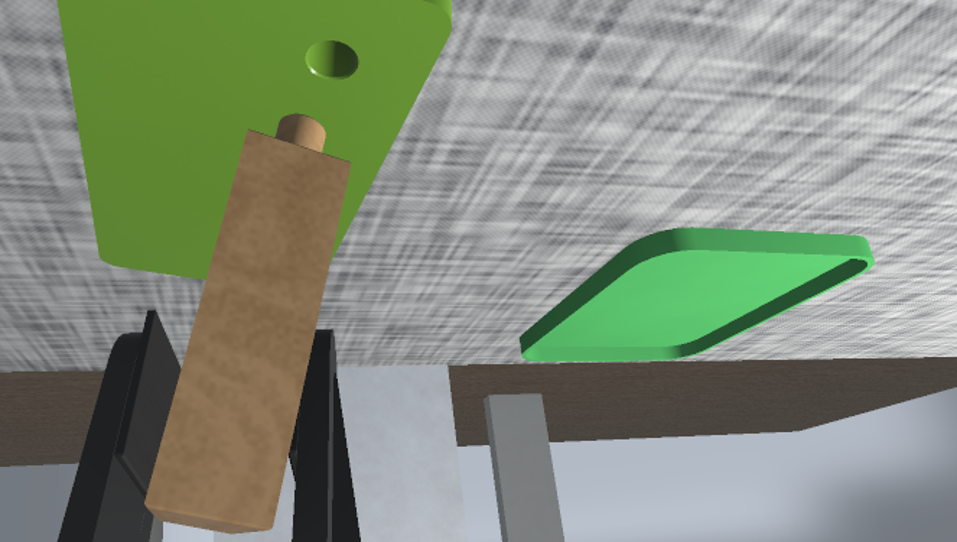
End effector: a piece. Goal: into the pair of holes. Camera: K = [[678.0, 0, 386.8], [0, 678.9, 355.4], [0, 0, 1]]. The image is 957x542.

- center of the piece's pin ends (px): (283, 190)
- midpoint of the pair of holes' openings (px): (306, 138)
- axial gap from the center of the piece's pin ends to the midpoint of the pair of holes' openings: 12.5 mm
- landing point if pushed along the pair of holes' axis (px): (287, 140)
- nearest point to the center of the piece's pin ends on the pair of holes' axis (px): (302, 188)
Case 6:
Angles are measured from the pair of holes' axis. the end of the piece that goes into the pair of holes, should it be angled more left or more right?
left
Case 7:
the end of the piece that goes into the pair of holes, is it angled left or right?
right
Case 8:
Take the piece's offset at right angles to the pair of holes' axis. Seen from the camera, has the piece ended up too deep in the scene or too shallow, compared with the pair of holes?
Too deep
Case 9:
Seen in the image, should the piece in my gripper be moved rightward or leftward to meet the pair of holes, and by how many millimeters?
Rightward, 4.0 mm
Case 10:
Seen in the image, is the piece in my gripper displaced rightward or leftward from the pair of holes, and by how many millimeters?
Leftward, 4.0 mm
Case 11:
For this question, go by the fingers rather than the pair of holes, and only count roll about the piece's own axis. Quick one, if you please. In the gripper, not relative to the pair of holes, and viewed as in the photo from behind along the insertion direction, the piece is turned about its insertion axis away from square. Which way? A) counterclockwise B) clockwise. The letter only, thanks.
B
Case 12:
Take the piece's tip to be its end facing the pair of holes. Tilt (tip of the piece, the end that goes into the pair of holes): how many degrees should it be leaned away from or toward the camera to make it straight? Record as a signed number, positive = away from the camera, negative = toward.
3°
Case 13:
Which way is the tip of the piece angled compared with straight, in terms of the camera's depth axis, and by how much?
Toward the camera, 3°
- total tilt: 9 deg
